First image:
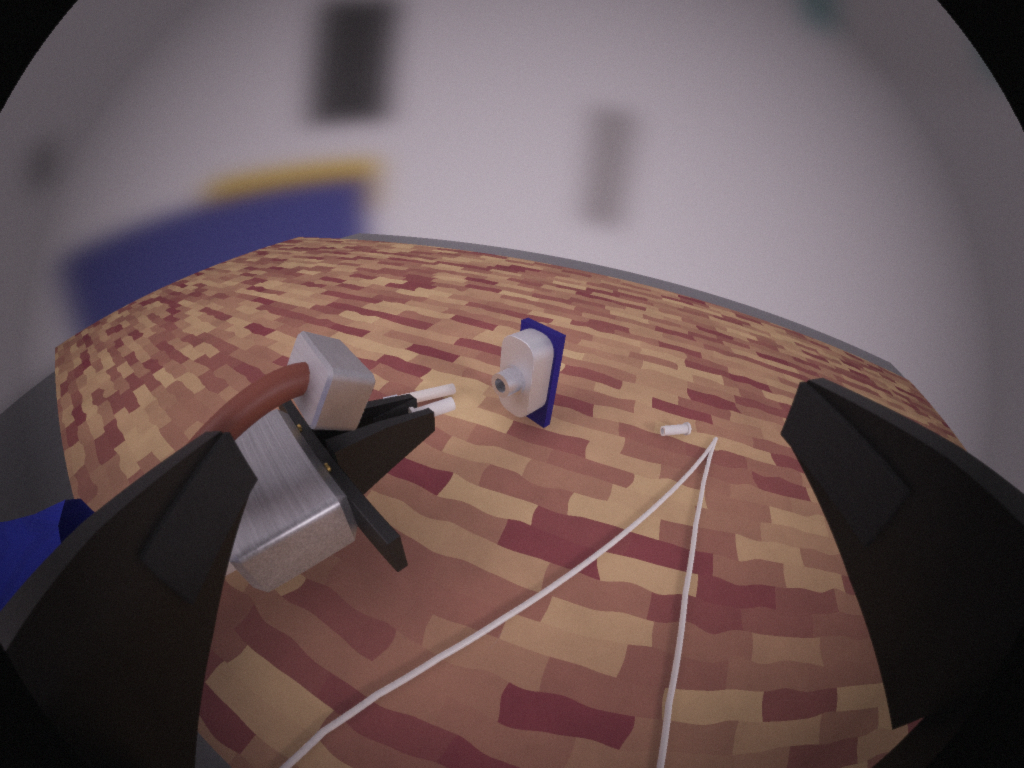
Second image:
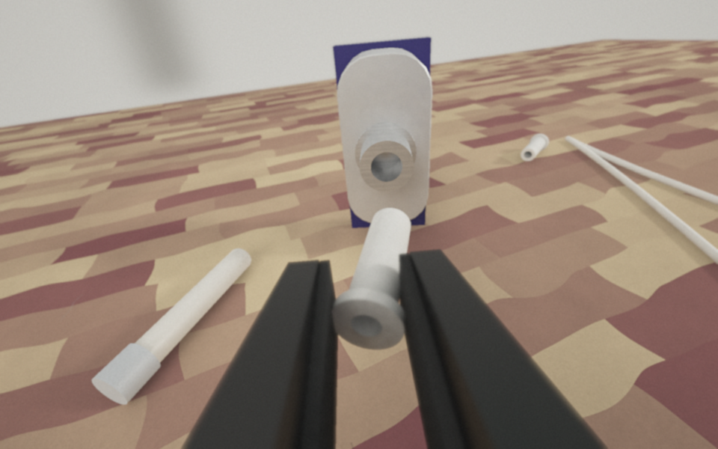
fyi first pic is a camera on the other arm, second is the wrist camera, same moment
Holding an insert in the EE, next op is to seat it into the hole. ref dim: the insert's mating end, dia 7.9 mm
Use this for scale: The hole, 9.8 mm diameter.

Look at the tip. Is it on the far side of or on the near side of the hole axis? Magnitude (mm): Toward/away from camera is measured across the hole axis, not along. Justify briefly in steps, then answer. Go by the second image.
The second image: tip at [391, 224], hole at [386, 167]
The first image: tip at [452, 403], hole at [500, 385]
Let g be the gap along the axis, d the offset away from the second image's camera, and s the offset to the right in the second image
s ≈ 0.1 mm
In the second image it looks 11.6 mm out along the axis: 0.38 g + 0.92 d = 11.6
In the first image it looks 29.6 mm out along the axis: 0.81 g + 0.39 d - 0.44 s = 29.6
Solving: g = 38.1 mm, d = -3.1 mm
Answer: 3.1 mm to the near side

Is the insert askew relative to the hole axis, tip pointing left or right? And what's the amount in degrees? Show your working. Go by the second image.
Tip at [391, 224]
20 mm back along its center line: [373, 296]
If it were straight, that would be at [396, 294]
The difference has a component of 23.3 px left
At about 6.5 px/mm, that's 23.3 / 6.5 = 3.6 mm
Its tail end leans asin(3.6 / 20) = 10° that way, so its tip points right
Answer: 10 degrees right

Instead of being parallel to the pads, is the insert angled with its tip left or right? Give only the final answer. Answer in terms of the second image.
right
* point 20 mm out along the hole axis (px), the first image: [476, 396]
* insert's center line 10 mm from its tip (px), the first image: [436, 408]
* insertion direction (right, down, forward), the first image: [0.72, -0.33, 0.61]
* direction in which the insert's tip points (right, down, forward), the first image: [0.83, -0.27, 0.49]
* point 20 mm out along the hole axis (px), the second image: [388, 197]
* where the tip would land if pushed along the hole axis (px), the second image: [386, 157]
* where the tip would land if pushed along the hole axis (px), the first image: [500, 381]

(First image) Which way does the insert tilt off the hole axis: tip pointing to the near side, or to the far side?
near side

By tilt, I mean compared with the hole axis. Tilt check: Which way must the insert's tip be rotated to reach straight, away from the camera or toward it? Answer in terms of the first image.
The tip must be rotated 9° away from the camera.
